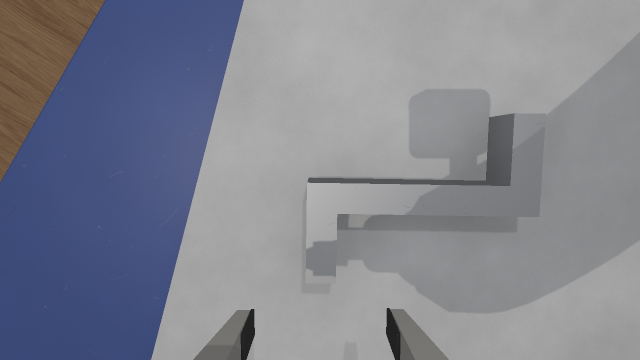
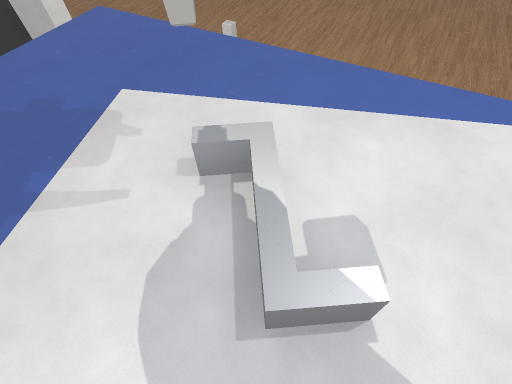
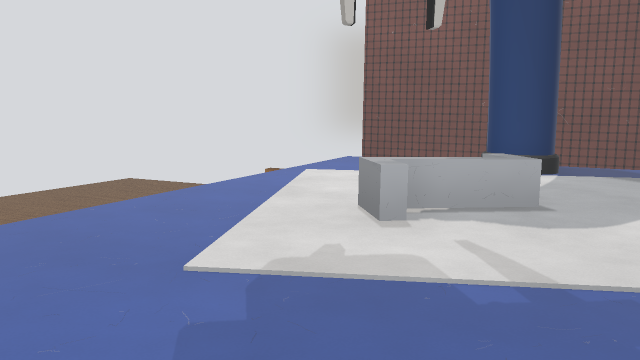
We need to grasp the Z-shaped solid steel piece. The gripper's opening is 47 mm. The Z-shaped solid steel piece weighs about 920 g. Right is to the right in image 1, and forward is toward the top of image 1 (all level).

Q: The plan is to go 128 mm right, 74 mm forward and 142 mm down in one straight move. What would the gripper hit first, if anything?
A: The Z-shaped solid steel piece
